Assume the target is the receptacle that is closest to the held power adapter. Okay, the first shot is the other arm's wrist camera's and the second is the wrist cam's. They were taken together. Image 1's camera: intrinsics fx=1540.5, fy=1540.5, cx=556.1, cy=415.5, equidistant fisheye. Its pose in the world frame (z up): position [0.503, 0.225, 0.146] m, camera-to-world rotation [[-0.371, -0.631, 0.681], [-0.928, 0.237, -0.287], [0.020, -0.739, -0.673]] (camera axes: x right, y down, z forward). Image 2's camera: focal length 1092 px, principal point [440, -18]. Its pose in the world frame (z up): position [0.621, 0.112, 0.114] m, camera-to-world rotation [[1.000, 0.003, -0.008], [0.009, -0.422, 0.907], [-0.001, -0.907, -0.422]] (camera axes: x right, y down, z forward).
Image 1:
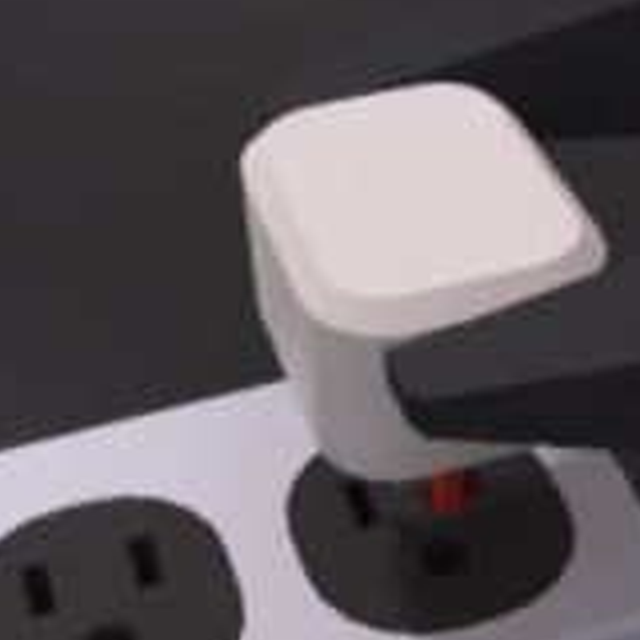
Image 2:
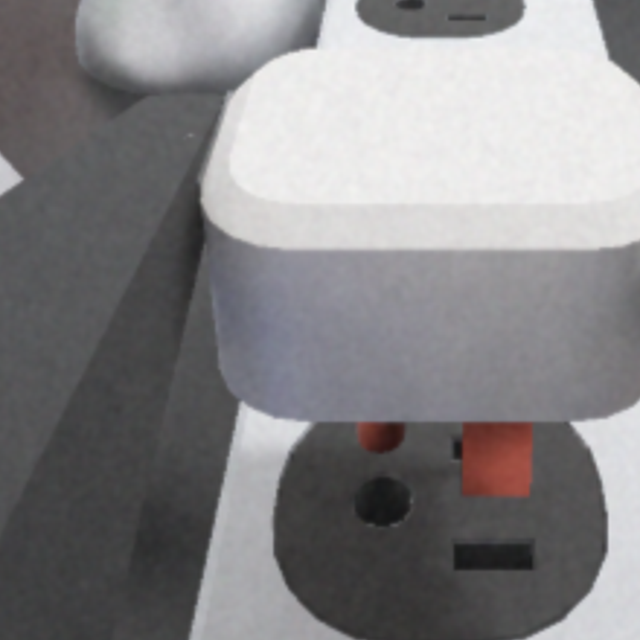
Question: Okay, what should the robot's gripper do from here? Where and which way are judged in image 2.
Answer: It's lined up and straight, so guide it straight in.
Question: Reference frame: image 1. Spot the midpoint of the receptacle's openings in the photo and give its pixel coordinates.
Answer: [428, 517]
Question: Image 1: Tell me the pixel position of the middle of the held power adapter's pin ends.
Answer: [427, 462]
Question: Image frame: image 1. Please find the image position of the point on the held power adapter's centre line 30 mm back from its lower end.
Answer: [416, 241]
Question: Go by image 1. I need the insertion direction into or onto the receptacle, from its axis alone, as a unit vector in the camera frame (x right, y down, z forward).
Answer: [-0.02, 0.74, 0.67]
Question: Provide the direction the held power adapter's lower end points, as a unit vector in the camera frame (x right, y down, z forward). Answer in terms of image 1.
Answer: [-0.02, 0.74, 0.67]
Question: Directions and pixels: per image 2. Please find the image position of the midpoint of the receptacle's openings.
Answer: [440, 498]
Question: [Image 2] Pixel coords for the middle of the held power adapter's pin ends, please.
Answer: [440, 437]
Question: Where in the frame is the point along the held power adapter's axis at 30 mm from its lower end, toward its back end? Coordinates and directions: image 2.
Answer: [440, 186]
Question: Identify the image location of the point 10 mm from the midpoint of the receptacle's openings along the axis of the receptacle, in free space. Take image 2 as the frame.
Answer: [440, 426]
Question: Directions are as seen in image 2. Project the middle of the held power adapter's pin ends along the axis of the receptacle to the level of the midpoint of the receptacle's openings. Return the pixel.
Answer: [440, 500]
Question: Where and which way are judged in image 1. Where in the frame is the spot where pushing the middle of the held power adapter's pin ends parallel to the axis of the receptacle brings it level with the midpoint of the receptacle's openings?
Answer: [430, 517]
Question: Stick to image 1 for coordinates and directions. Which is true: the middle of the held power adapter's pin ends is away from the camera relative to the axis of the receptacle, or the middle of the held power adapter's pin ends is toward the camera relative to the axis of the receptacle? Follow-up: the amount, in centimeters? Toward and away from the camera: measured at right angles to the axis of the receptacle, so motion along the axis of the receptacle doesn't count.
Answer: Away, 0.01 cm
